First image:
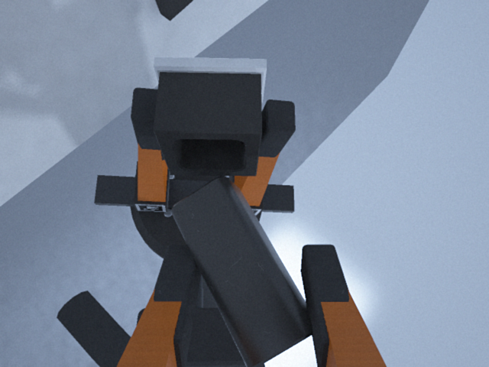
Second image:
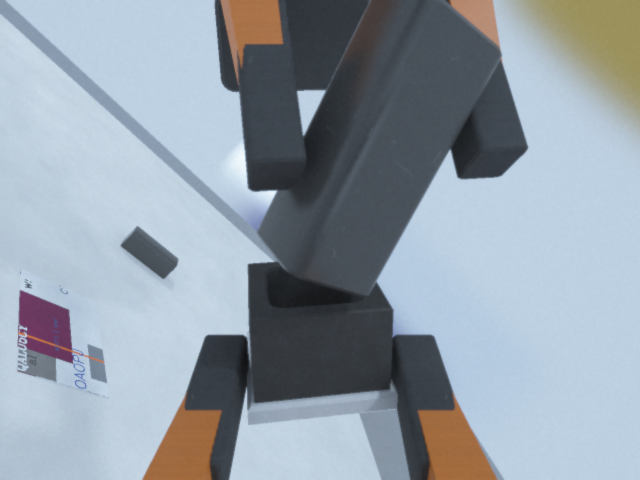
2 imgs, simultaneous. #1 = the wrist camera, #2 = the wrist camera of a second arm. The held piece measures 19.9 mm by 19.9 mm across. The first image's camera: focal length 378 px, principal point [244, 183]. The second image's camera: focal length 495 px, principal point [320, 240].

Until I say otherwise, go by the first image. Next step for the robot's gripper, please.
Swing the held piece's back end 28 degrees left and 5 degrees to the far side, pivoting on its tip. Roll it 19 degrees clockwise, as seen from its back end. Move the held piece 0.9 mm right and 11.1 mm to the near side. Then guide it straight in.

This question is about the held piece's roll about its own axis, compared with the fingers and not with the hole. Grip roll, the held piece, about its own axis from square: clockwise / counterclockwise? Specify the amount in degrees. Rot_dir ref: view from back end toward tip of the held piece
Counterclockwise, 17 degrees
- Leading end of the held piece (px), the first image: [206, 198]
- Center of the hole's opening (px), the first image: [210, 156]
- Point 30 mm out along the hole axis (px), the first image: [206, 257]
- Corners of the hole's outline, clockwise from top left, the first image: [171, 139], [245, 140], [244, 171], [181, 170]
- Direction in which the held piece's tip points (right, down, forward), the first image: [-0.48, -0.80, 0.37]
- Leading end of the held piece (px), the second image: [310, 265]
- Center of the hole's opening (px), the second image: [313, 283]
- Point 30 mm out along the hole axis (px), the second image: [310, 147]
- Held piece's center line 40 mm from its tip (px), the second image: [411, 72]
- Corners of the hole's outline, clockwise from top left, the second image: [265, 268], [348, 262], [368, 300], [269, 308]
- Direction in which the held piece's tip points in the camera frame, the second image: [-0.45, 0.87, 0.20]
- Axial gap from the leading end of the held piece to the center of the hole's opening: 9.1 mm
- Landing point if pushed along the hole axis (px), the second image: [311, 306]
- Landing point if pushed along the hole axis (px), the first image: [207, 172]

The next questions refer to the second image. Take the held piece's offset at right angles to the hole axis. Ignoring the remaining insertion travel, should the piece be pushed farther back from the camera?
Yes.

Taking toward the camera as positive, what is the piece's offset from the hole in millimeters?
11.1 mm

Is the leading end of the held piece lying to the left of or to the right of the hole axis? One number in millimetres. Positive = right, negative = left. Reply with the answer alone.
-0.4
